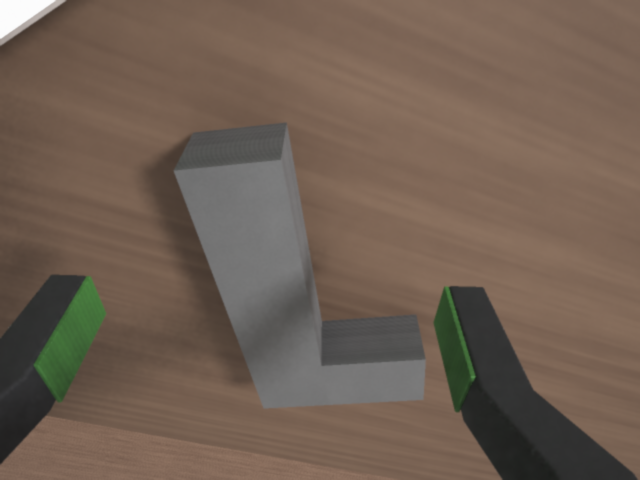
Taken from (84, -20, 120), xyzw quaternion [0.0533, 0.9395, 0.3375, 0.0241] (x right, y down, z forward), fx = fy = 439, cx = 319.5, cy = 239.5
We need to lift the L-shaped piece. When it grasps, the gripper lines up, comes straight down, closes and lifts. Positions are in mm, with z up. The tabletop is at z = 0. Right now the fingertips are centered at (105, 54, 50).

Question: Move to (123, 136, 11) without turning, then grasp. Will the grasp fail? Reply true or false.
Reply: true

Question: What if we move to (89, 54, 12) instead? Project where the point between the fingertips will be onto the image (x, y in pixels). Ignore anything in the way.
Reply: (335, 202)

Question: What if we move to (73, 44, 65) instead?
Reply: (423, 307)

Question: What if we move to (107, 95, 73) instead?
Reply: (284, 476)

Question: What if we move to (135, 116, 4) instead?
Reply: (238, 322)

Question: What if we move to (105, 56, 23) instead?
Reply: (279, 232)
